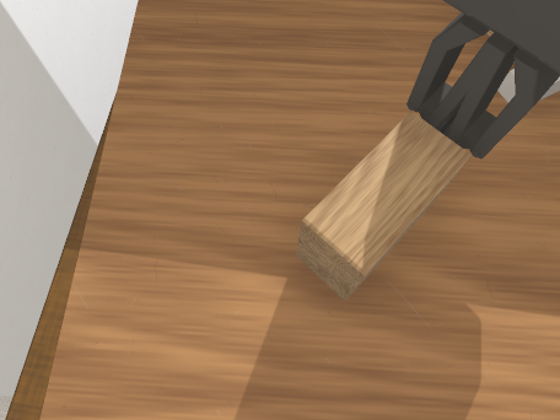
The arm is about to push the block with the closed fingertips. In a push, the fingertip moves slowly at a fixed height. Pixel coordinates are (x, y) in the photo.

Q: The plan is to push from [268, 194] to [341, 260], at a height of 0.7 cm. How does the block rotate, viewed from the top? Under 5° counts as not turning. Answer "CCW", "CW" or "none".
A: CCW
